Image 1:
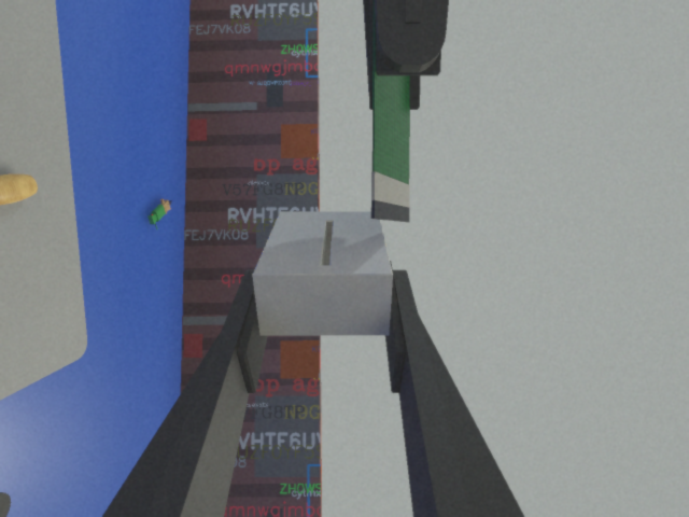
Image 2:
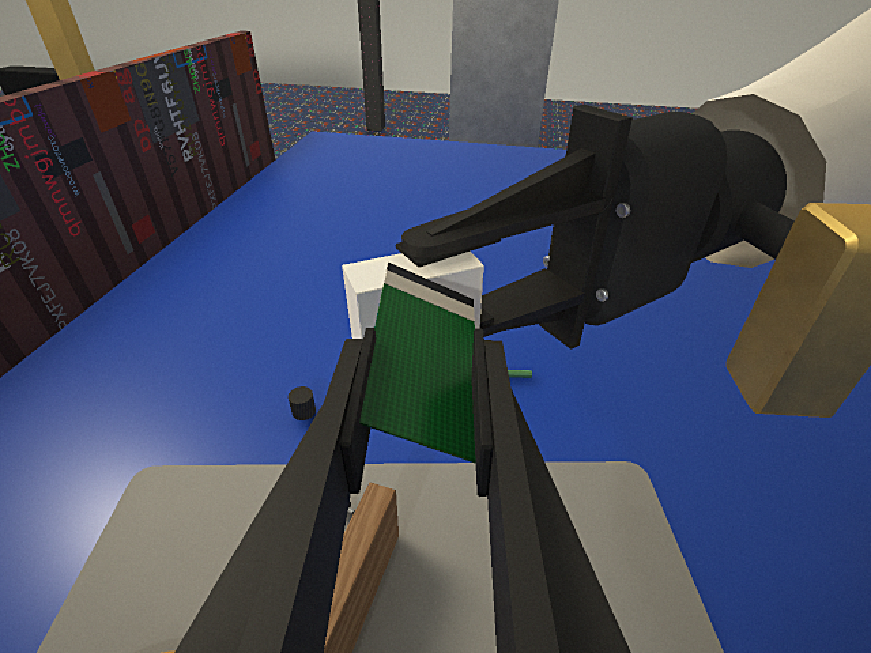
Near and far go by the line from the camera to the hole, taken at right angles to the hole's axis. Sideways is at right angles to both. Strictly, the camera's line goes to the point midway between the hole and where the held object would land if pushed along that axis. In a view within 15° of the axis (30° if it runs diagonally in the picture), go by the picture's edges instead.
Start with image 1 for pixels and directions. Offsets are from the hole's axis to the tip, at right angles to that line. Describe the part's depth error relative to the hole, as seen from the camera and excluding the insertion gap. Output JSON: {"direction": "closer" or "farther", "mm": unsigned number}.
{"direction": "farther", "mm": 1.8}
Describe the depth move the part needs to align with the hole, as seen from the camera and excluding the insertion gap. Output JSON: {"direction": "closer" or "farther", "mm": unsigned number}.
{"direction": "closer", "mm": 1.8}
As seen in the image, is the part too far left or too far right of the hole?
Too far right
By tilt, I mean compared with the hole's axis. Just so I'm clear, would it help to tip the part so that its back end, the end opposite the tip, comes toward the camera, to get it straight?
Yes
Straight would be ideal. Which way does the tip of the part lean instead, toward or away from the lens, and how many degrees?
Toward the lens, 24°
